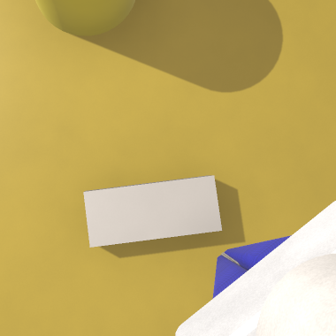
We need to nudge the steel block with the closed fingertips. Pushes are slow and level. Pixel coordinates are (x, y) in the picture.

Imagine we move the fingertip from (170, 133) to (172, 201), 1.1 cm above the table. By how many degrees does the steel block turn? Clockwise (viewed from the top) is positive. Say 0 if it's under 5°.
21

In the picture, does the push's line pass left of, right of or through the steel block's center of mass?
Right of it
